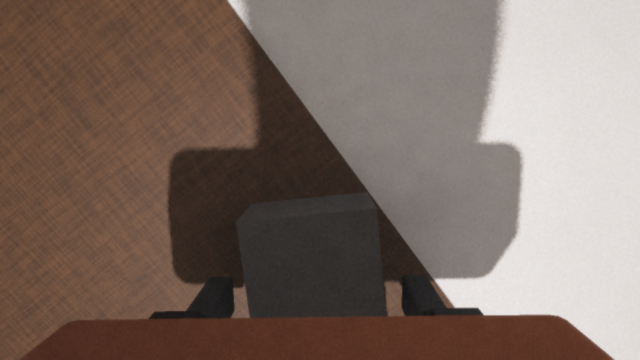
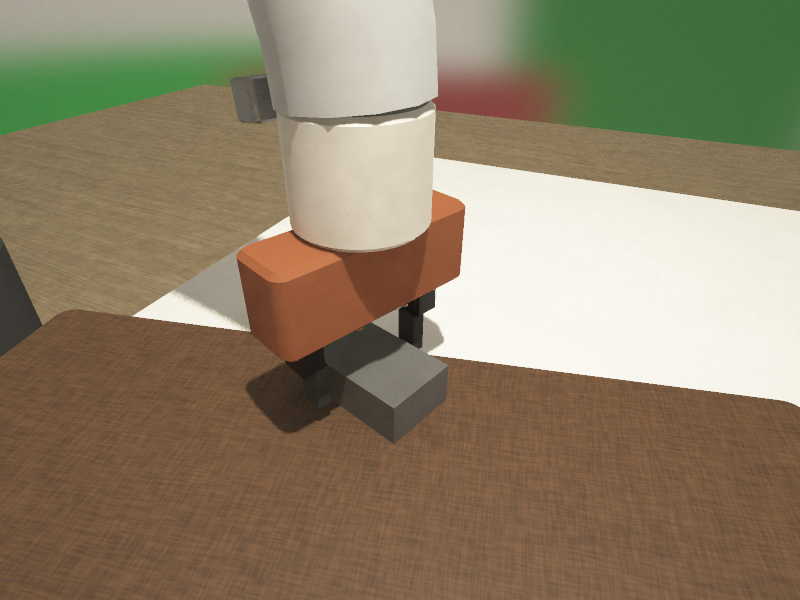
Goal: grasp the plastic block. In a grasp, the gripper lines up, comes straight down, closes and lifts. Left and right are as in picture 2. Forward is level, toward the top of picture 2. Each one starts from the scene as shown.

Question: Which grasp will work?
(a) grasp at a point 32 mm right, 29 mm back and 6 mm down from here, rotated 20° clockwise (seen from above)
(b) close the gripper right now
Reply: (b)
